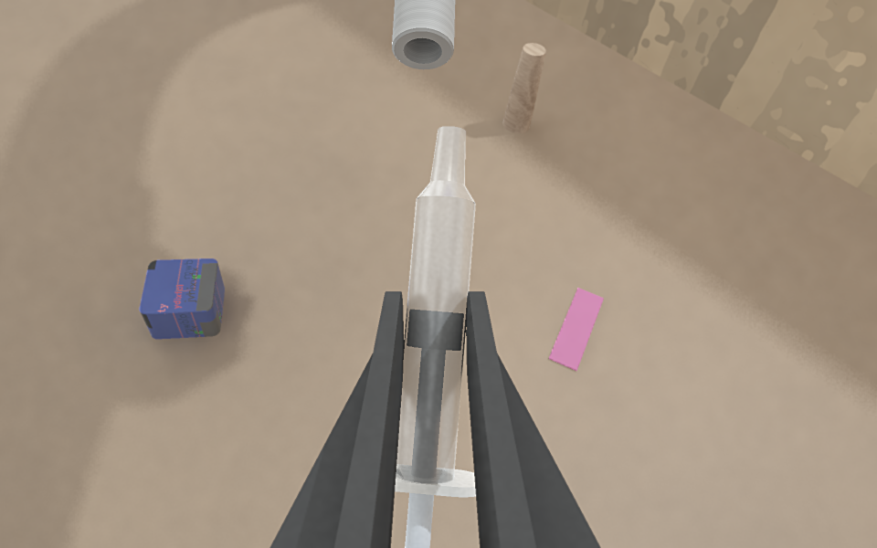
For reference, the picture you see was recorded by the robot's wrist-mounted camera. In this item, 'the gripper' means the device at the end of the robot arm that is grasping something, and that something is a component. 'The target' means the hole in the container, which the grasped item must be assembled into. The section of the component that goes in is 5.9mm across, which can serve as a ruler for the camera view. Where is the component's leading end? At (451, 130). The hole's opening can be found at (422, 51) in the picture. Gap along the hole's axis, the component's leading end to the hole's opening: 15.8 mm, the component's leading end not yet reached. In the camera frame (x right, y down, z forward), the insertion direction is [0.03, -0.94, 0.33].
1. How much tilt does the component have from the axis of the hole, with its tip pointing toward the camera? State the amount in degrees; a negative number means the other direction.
15
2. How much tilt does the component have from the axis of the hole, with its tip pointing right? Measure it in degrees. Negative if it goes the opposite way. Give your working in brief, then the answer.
Tip at (451, 130)
50 mm back along its center line: (426, 431)
If it were straight, that would be at (444, 436)
The difference has a component of 15.8 px left
At about 6.57 px/mm, that's 15.8 / 6.57 = 2.4 mm
Its tail end leans asin(2.4 / 50) = 3° that way, so its tip points right
Final answer: 3
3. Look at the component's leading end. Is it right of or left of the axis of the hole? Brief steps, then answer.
Tip at (451, 130), hole at (422, 51)
Gap along the axis ≈ 15.8 mm
Pushed straight in, it lands at (453, 52)
Its miss has a component of 31.0 px right
Scale that way ≈ 5.65 px/mm
Offset = 31.0 / 5.65 = 5.5 mm
Final answer: right
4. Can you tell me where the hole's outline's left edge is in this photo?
(403, 50)
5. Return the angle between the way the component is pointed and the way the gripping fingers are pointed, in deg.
60
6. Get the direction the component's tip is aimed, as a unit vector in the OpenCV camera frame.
[0.08, -0.99, 0.07]
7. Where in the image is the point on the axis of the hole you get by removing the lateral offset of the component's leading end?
(419, 129)
